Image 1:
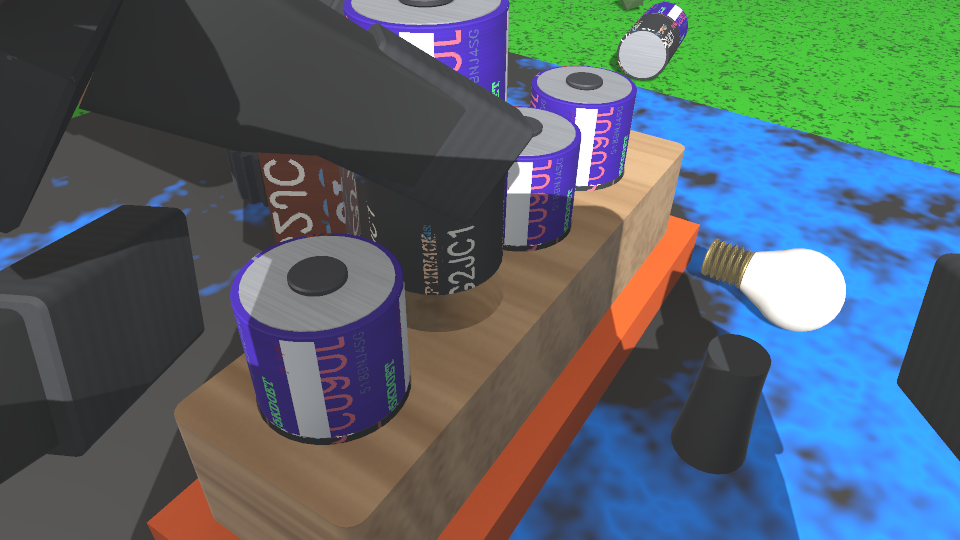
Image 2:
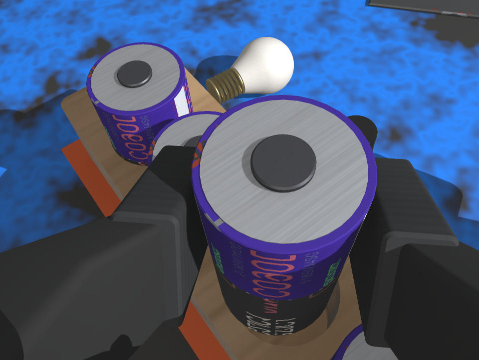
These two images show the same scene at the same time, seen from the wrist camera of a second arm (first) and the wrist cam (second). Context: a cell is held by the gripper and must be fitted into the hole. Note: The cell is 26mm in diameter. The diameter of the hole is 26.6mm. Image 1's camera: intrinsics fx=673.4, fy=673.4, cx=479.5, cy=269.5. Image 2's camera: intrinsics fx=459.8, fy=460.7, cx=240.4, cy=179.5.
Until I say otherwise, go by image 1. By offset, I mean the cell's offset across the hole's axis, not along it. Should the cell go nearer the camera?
Yes
